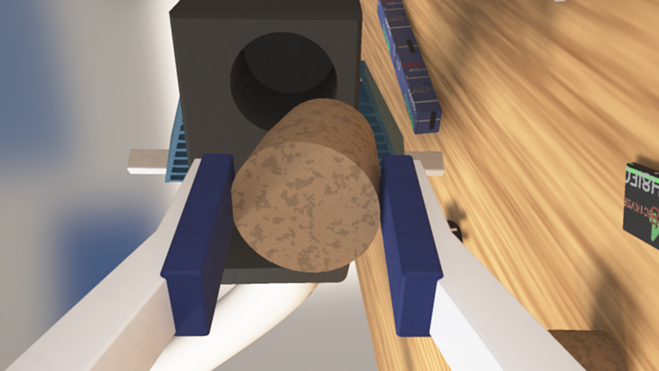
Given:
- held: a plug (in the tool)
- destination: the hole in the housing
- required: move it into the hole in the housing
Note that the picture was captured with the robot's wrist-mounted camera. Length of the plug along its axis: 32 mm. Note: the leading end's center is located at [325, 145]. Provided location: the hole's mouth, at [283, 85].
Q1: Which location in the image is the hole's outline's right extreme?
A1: [337, 89]
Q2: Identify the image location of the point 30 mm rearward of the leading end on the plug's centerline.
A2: [305, 206]
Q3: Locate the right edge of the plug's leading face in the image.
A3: [375, 152]
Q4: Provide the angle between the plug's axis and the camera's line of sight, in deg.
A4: 26°
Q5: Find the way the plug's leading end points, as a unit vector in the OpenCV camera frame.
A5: [0.14, -0.48, 0.86]
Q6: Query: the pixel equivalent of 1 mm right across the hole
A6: 3.6
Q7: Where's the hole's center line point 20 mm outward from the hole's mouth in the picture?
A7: [279, 114]
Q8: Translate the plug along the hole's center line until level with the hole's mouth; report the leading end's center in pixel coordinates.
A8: [325, 114]
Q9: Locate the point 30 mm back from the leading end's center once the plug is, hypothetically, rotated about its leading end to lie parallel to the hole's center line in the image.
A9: [326, 210]
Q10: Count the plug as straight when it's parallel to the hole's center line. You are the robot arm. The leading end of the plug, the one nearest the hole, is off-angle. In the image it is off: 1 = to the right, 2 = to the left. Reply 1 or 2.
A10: 1
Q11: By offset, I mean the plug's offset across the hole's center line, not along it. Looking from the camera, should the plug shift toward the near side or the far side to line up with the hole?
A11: Near side
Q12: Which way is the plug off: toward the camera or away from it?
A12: Away from the camera, 7.6 mm.
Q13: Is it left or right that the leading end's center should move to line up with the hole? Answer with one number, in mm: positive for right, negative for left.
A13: -12.2
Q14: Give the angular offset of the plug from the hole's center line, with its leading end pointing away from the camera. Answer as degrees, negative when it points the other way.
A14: 1
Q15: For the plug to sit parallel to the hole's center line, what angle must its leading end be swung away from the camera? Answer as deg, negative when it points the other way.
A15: -1
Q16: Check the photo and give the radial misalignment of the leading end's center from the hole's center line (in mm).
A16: 14.4 mm
